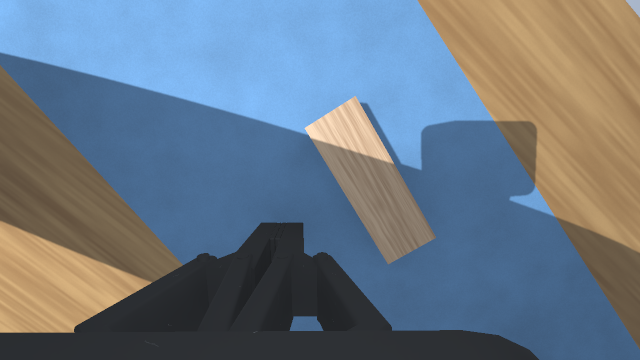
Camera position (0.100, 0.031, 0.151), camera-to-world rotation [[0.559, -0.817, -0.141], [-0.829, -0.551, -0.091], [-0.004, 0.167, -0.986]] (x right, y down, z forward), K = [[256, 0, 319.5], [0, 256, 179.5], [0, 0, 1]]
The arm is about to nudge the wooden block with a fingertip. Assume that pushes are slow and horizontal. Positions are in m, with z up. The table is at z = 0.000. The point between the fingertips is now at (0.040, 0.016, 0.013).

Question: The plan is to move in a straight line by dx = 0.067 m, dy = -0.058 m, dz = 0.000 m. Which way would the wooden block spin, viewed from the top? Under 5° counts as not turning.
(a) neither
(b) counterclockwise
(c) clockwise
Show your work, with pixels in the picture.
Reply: The push goes from (282, 239) to (436, 200).
In the picture, it goes mostly right.
The center of mass is at (369, 181).
The push's line passes below the center of mass.
Pushing right, below the center of mass, turns it counterclockwise.
Answer: b

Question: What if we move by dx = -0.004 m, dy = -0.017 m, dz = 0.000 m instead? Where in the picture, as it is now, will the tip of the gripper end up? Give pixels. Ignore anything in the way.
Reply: (302, 260)

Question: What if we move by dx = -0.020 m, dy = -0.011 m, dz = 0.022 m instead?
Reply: (273, 299)
